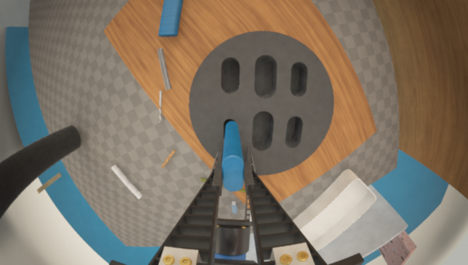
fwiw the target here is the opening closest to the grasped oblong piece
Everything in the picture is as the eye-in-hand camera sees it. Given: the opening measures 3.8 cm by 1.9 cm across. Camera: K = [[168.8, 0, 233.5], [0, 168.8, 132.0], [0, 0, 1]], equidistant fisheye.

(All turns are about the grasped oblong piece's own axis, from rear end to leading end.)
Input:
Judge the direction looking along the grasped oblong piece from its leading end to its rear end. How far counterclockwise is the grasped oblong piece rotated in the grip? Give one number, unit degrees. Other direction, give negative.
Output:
0
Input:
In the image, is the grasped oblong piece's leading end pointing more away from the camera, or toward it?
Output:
away
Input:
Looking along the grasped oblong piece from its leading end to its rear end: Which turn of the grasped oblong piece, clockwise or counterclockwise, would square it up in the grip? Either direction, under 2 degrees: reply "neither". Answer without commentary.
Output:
neither
